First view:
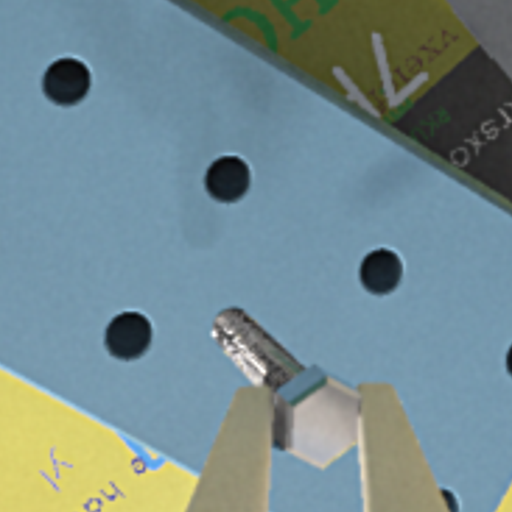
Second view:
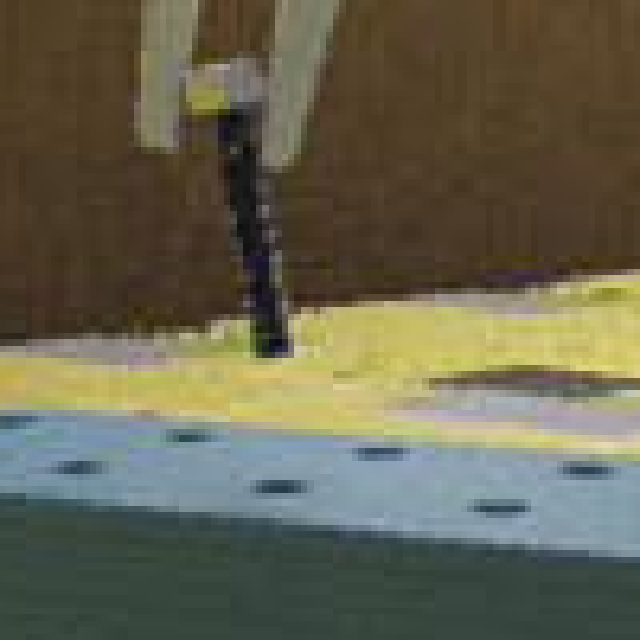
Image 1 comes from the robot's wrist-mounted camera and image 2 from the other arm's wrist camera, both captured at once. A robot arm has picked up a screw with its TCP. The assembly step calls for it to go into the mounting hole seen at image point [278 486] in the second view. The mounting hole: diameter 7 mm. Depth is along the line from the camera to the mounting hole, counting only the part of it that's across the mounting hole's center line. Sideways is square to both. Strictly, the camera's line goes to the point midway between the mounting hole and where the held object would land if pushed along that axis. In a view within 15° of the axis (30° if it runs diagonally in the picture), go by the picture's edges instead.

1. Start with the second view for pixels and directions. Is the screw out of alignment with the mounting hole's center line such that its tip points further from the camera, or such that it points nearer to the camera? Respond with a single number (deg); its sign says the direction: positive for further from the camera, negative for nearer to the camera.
+2

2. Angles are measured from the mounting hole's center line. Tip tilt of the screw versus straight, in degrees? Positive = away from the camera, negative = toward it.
+2°

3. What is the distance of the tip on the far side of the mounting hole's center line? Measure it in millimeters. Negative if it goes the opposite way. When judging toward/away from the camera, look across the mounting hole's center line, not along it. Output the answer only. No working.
+18.4

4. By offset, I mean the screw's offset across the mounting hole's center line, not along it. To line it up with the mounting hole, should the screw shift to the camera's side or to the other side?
the camera's side

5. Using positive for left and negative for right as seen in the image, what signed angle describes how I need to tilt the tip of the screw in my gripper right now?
11°

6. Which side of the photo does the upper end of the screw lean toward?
The left.
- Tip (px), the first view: [230, 326]
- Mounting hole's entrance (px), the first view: [228, 178]
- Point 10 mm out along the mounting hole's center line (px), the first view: [236, 193]
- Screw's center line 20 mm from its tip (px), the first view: [277, 374]
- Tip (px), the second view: [276, 356]
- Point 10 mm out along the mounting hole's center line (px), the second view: [278, 405]
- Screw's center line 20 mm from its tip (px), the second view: [246, 202]
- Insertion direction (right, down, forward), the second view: [0.00, 0.98, 0.21]
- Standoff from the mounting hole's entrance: 13.5 mm
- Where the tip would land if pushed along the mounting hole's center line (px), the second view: [276, 460]
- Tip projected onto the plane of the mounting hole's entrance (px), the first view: [220, 297]

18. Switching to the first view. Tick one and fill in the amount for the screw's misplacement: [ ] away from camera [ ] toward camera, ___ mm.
Away from camera, 16.6 mm

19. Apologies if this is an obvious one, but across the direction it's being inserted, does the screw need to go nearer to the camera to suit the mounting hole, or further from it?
nearer

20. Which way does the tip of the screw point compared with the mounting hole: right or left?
Left
